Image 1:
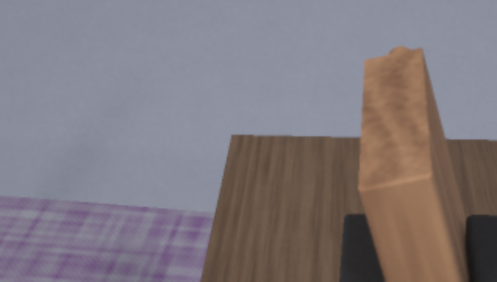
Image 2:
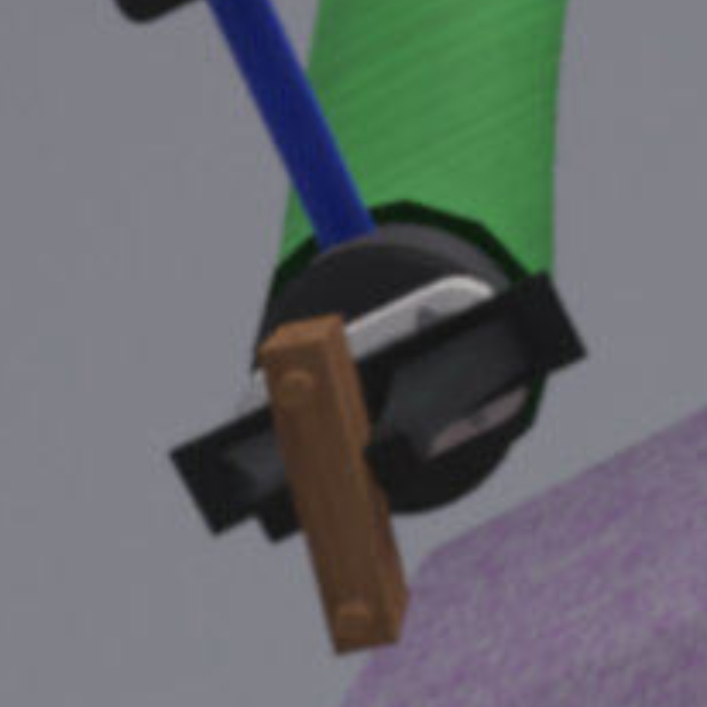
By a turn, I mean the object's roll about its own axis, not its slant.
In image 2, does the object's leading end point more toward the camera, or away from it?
toward
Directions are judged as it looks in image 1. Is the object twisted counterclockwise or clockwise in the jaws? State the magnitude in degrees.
counterclockwise, 14 degrees
